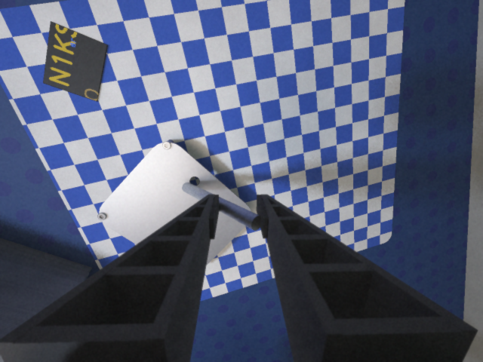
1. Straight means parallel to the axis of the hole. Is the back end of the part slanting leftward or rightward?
It slants rightward.

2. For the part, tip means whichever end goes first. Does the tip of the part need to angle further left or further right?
Further right

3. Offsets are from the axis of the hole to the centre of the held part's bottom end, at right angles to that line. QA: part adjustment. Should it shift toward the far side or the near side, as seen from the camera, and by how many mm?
Near side, 4 mm

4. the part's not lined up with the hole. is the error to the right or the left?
to the left

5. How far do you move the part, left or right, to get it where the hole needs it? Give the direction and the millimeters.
5 mm right

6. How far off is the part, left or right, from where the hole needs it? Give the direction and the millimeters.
5 mm left

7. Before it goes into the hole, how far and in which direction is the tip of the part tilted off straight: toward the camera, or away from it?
8° away from the camera

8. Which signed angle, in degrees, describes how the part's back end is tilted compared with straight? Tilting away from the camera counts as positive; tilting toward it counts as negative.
-8°
